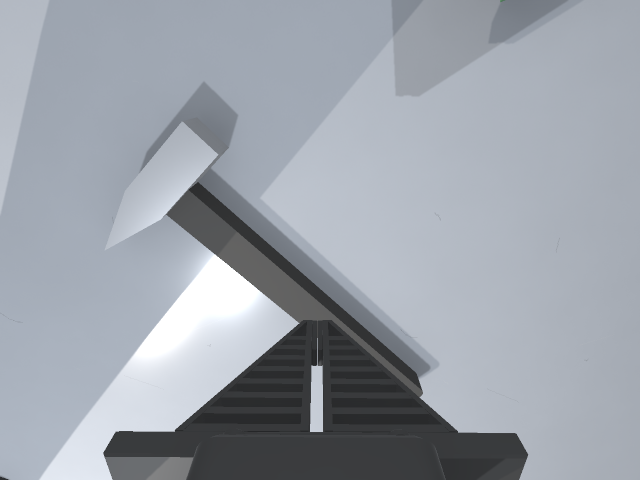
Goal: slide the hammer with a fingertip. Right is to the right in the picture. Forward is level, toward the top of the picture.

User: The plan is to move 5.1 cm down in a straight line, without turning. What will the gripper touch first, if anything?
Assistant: Nothing
